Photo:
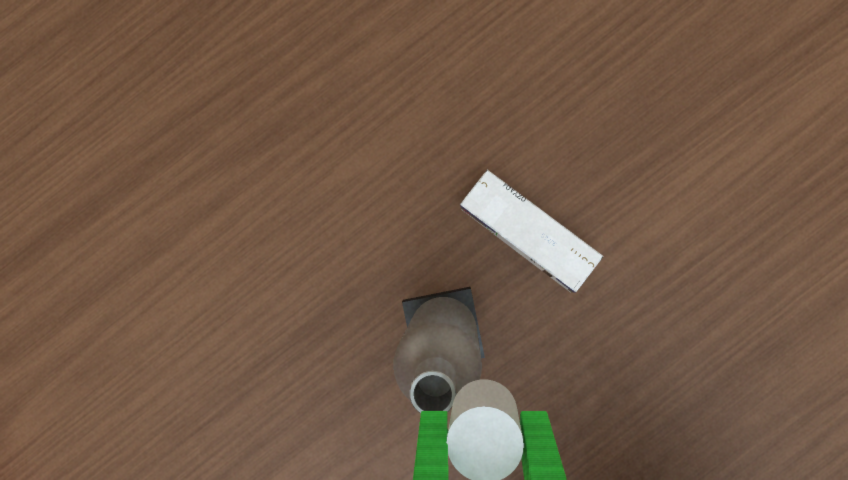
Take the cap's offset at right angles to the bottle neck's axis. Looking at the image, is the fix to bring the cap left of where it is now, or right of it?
The fix is to bring it left.
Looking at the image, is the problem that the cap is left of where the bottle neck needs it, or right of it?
It's right of it.
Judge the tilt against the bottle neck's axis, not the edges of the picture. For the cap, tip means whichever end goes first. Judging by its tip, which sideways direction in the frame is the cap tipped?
Right
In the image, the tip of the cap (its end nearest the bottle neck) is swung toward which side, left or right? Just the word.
right
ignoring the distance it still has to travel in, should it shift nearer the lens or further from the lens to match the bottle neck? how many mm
nearer the lens, 4 mm
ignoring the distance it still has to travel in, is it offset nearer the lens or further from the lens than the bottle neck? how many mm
further from the lens, 4 mm
